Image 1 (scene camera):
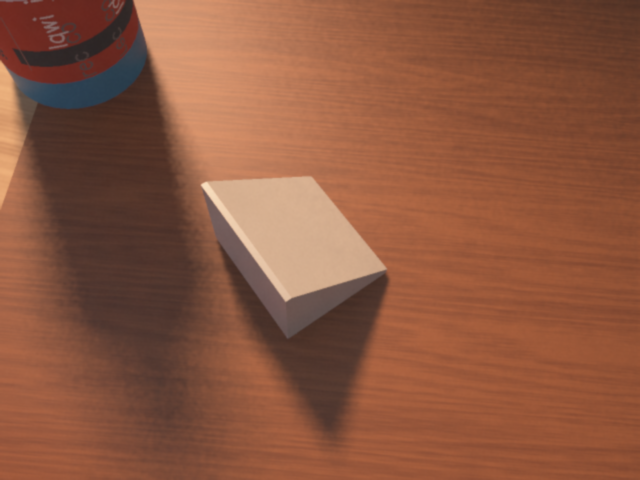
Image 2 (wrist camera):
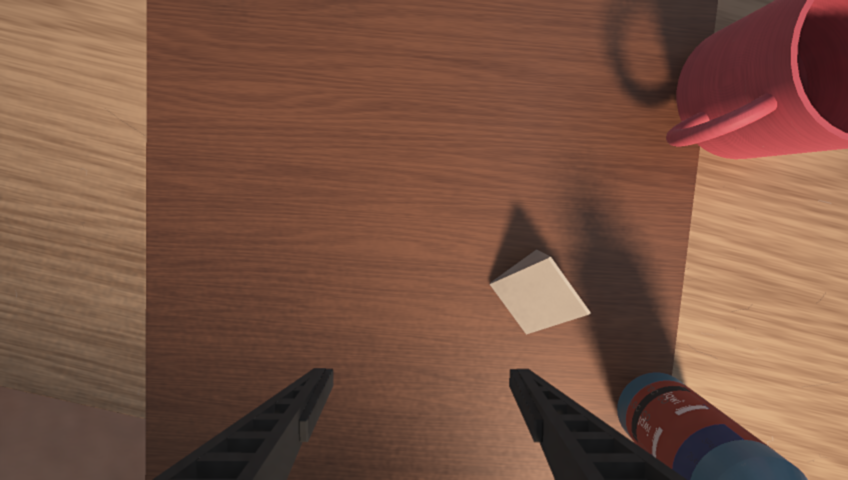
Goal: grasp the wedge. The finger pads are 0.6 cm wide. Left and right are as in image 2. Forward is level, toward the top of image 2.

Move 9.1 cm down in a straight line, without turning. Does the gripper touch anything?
No.
